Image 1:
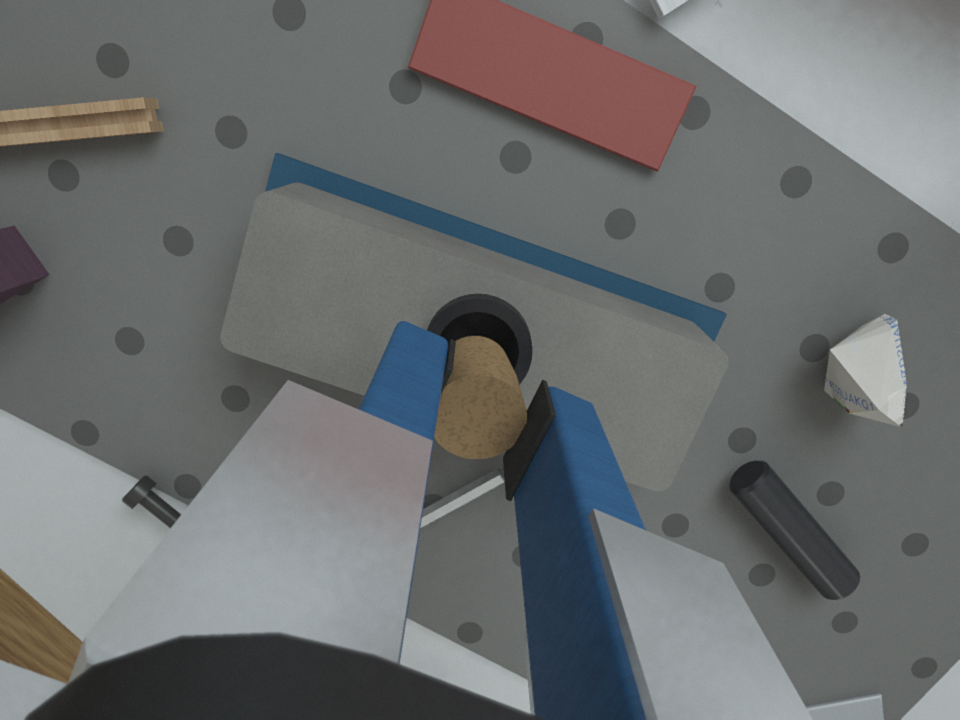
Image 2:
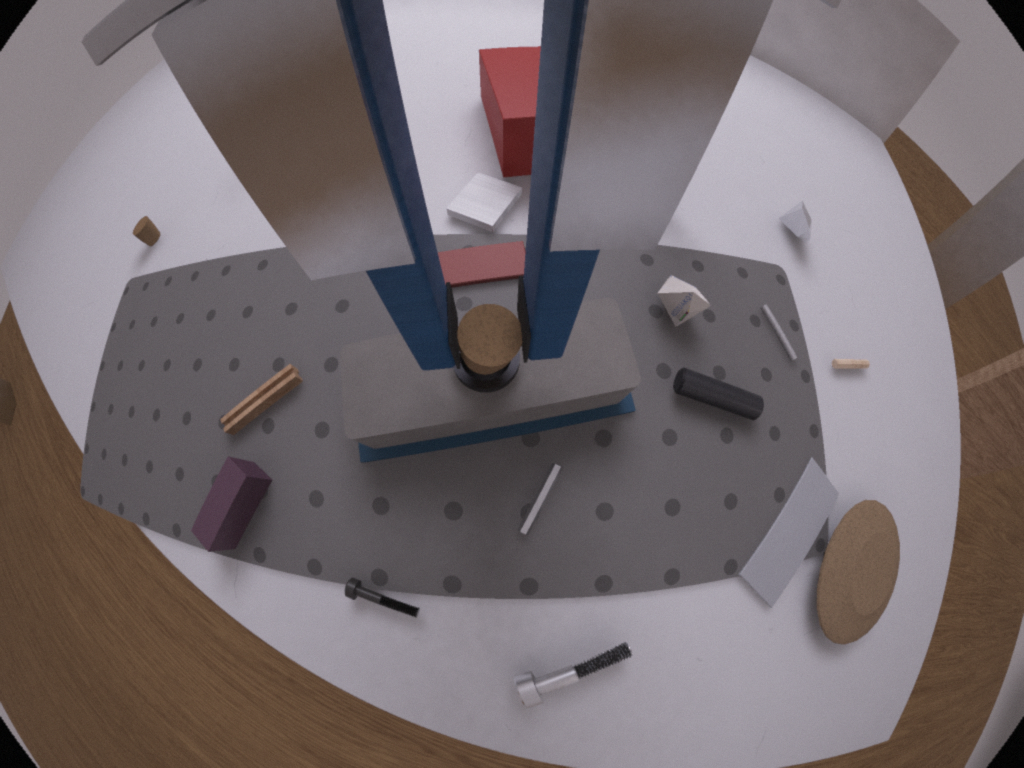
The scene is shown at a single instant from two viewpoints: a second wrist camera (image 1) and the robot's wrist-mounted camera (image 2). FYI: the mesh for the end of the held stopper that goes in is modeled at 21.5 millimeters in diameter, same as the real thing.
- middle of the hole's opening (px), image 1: (477, 351)
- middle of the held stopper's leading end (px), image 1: (474, 367)
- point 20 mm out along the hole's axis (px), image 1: (476, 375)
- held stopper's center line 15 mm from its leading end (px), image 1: (476, 395)
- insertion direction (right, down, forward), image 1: [0.01, -0.30, 0.95]
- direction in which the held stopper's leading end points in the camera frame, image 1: [-0.04, -0.46, 0.89]
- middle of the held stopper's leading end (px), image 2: (484, 352)
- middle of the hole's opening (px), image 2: (485, 355)
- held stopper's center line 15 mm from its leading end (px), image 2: (487, 342)
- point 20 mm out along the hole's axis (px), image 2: (483, 336)
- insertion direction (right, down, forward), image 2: [-0.02, 0.29, 0.96]
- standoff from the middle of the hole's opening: 8 mm
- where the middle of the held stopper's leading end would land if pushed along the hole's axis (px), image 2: (485, 359)
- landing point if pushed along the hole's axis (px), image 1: (474, 357)
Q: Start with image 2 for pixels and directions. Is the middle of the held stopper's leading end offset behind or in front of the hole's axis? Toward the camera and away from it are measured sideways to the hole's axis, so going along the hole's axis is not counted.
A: in front
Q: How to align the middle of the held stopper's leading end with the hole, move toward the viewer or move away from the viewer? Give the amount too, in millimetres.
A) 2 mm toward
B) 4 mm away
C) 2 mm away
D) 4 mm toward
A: C
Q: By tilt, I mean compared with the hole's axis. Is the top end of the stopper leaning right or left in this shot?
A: Right.
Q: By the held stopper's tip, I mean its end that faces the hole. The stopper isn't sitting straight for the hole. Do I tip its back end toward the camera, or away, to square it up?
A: Away
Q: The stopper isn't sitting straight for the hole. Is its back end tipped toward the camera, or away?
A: Toward
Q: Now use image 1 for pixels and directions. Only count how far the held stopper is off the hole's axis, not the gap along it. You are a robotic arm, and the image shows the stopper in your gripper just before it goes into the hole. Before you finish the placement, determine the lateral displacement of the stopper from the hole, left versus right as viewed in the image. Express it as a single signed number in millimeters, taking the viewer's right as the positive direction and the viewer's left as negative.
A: -1 mm
